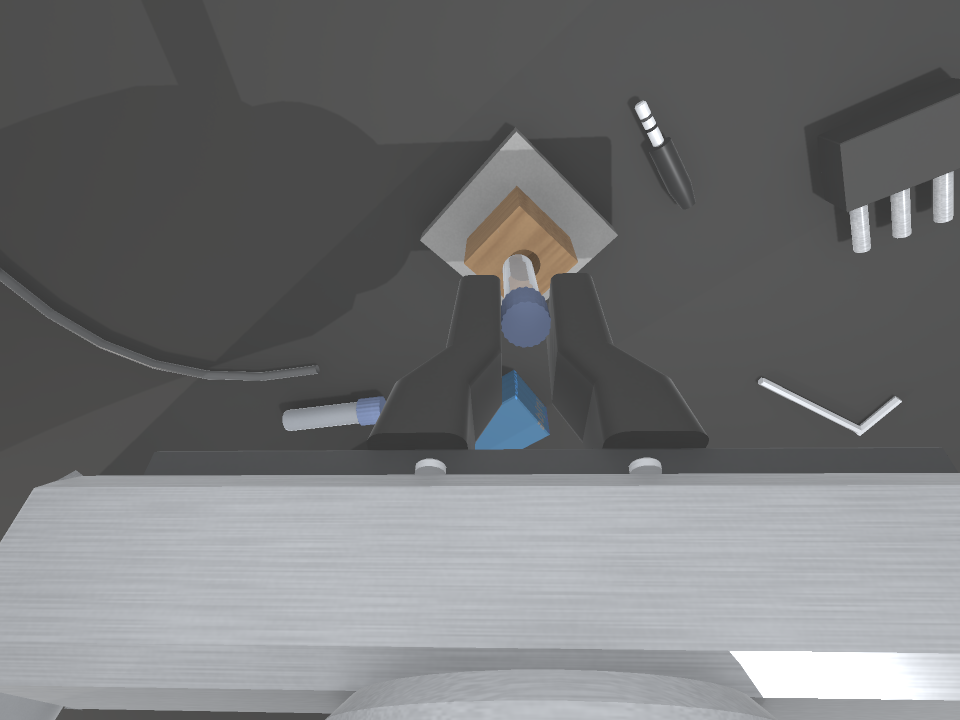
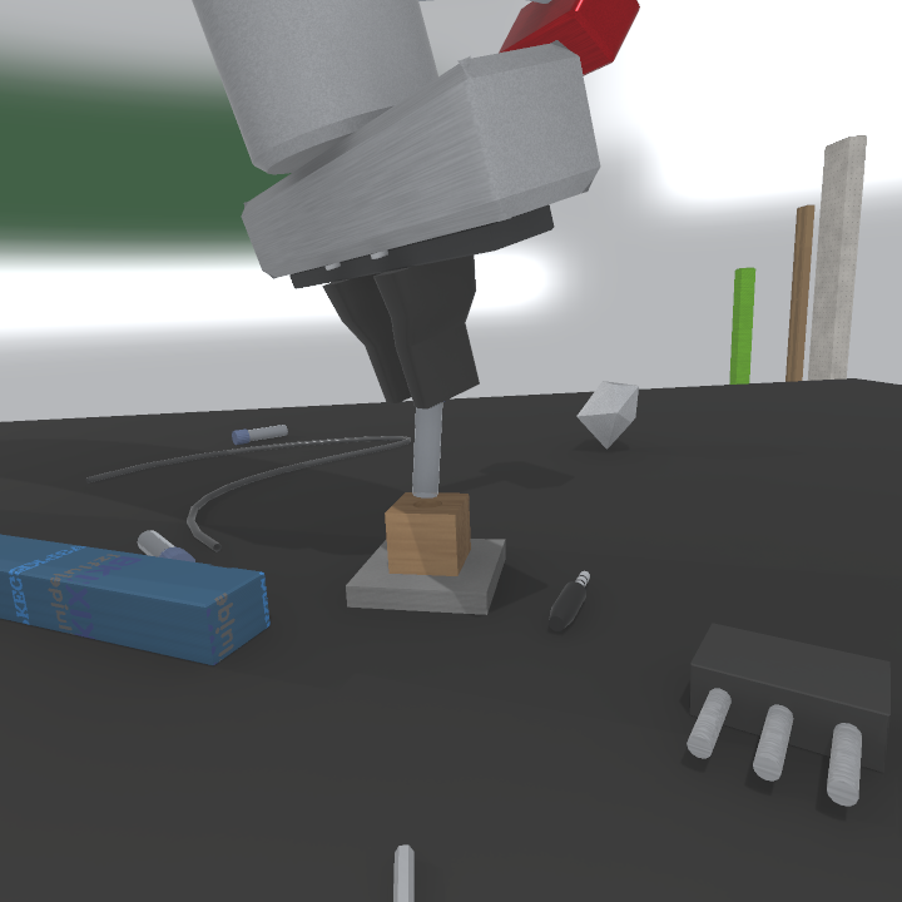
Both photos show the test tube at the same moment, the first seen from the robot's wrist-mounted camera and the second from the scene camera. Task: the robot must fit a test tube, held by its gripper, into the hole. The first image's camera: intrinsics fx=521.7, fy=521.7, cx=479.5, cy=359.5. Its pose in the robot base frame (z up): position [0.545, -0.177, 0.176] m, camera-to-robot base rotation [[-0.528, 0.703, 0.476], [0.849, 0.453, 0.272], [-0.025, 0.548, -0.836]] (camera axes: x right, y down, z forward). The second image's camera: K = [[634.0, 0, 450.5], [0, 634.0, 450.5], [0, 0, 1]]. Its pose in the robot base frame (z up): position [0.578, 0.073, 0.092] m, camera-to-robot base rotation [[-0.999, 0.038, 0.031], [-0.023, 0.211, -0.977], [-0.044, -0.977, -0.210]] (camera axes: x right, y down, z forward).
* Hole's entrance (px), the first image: (523, 265)
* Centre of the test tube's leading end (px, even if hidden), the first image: (517, 268)
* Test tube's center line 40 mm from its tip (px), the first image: (525, 320)
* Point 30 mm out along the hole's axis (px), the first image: (528, 312)
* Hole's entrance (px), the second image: (427, 503)
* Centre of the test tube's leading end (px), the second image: (425, 495)
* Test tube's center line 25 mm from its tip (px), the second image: (428, 423)
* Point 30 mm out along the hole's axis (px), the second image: (422, 417)
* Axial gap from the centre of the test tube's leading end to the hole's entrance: 2.6 mm
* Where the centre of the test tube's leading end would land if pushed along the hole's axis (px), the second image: (425, 502)
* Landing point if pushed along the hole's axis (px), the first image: (517, 264)
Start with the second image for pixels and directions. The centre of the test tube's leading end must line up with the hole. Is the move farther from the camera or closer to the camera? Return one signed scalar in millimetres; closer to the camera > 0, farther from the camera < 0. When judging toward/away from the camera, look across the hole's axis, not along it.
1.7
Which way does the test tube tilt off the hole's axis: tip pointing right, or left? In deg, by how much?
Left, 6 deg
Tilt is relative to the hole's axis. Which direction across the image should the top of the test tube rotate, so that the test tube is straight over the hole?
Left
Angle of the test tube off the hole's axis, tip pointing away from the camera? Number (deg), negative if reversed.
-3
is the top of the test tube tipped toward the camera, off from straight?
no
